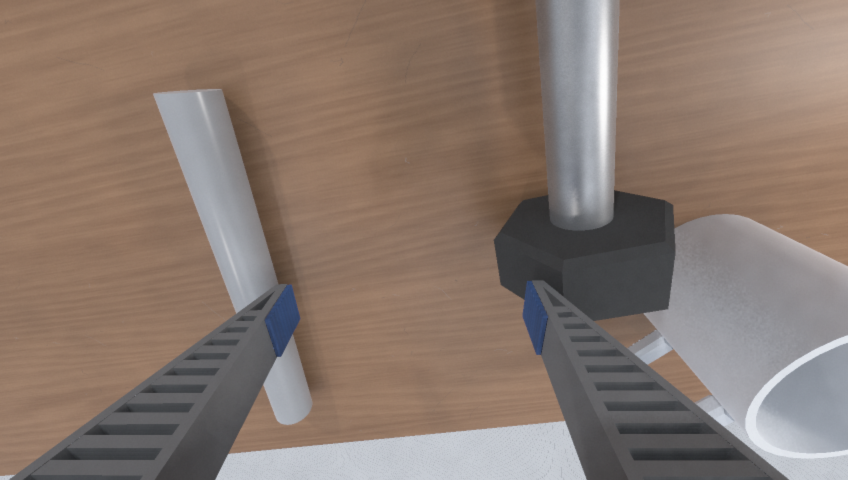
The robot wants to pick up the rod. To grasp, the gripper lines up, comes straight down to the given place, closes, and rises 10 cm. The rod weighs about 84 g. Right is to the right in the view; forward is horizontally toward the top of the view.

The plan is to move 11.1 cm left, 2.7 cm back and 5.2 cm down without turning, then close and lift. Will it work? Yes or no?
Yes

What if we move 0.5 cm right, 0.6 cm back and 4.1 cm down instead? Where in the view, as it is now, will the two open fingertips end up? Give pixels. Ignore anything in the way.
(336, 261) and (511, 258)

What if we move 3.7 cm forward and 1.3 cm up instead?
(260, 233) and (551, 227)
